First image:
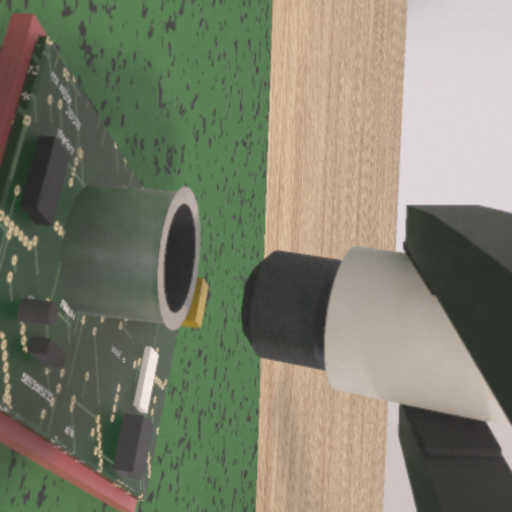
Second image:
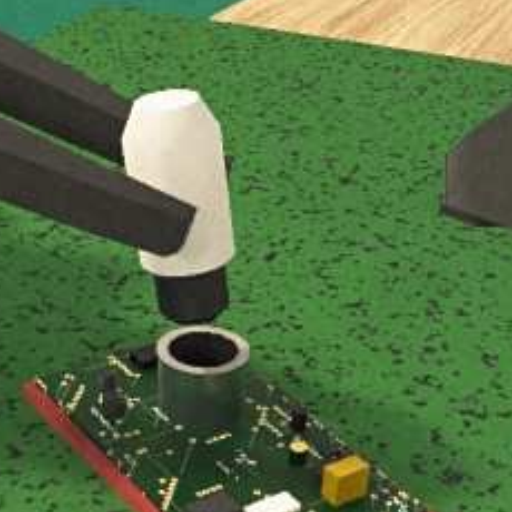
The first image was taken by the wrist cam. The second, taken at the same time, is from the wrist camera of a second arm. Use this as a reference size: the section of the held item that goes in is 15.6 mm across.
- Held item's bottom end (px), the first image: (255,301)
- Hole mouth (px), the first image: (180,257)
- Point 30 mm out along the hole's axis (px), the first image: (383,277)
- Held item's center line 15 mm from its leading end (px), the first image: (354,318)
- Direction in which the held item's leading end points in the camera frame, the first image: [-0.90, -0.08, 0.43]
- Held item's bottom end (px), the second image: (195,314)
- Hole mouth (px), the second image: (203,349)
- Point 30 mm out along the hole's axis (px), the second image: (208,229)
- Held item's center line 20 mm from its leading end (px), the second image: (184,229)
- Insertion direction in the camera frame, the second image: [-0.03, 0.87, 0.50]
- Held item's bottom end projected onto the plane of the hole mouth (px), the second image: (193,360)
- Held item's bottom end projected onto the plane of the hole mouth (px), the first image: (179,293)
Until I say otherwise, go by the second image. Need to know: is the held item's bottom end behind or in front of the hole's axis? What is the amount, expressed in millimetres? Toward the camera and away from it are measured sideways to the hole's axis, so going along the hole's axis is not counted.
In front, 4.9 mm
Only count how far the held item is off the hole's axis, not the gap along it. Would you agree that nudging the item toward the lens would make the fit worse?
Yes
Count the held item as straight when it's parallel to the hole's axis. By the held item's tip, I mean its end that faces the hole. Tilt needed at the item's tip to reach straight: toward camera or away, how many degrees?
Away, 2°
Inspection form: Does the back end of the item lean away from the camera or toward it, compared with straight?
The back end leans 2° away from the camera.
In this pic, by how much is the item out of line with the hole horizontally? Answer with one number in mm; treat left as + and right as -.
+2.0 mm
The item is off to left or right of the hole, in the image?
Left
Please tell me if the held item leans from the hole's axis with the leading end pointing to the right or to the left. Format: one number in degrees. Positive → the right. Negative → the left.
9
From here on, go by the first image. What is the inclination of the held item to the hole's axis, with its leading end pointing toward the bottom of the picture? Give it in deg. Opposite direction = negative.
-4
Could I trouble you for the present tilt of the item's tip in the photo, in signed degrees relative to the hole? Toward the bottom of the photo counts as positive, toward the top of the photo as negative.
-4°
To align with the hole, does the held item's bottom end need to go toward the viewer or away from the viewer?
Toward
